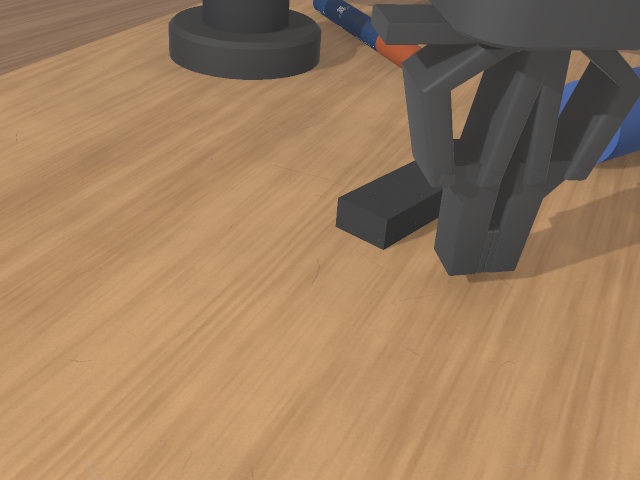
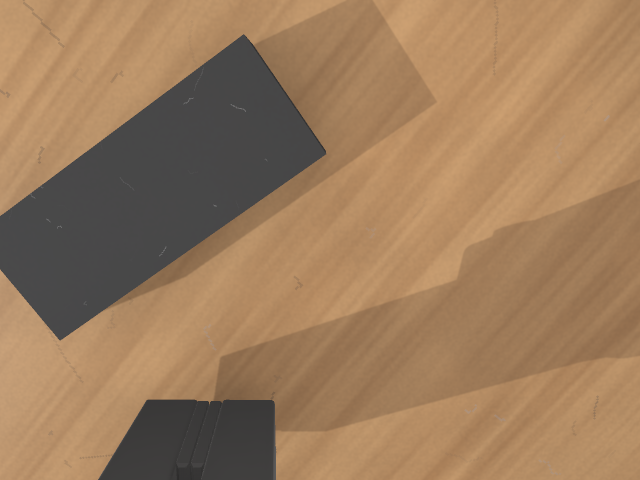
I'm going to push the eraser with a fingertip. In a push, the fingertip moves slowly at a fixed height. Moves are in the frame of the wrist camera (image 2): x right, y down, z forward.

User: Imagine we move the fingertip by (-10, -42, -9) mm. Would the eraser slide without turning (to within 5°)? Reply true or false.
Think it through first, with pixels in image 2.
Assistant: The push goes from (212, 433) to (148, 216).
In image 2, it goes mostly up.
The center of mass is at (157, 191).
The push's line passes left of the center of mass.
Pushing up, left of the center of mass, turns it clockwise.
Answer: false
